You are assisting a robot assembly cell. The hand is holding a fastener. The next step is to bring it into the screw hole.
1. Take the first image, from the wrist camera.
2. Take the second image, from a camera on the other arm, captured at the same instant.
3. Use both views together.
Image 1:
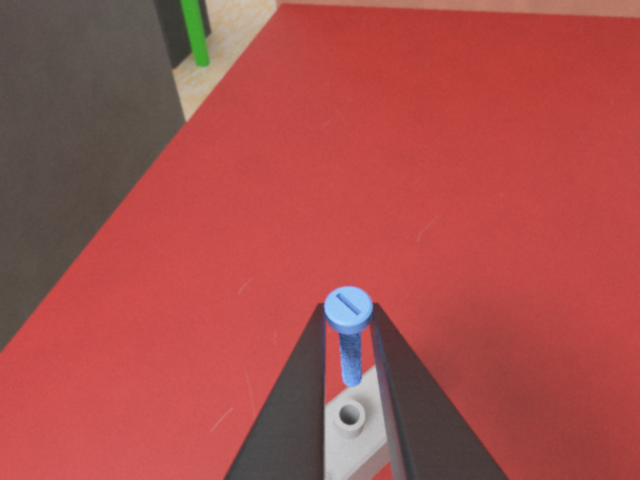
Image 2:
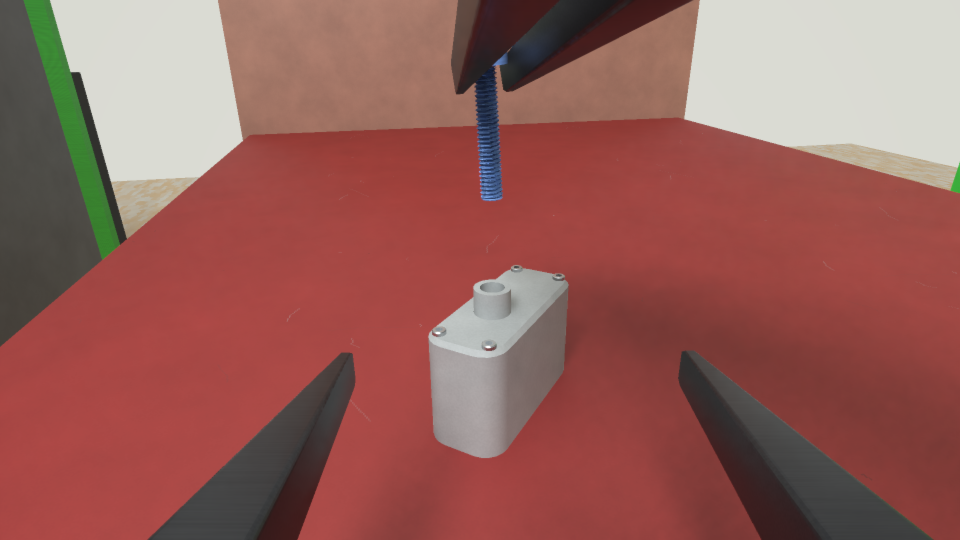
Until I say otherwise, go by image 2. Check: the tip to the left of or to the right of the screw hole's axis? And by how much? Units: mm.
0.0 mm
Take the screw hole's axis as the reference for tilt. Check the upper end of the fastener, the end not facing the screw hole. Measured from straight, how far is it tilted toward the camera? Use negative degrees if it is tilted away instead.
2°
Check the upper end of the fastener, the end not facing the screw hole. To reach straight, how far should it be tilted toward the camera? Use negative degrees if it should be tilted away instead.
-2°
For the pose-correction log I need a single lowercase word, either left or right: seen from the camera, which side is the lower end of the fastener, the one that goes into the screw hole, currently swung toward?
right
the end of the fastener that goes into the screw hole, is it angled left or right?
right
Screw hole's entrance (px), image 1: (349, 414)
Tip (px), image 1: (352, 378)
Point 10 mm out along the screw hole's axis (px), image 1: (350, 405)
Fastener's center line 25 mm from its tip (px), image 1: (350, 345)
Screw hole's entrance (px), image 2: (492, 287)
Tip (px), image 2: (492, 198)
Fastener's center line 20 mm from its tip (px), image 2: (488, 142)
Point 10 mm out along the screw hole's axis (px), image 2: (492, 263)
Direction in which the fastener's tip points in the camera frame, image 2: [0.06, 0.91, 0.42]
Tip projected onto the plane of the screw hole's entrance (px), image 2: (492, 286)
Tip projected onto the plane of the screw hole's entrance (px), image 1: (349, 413)
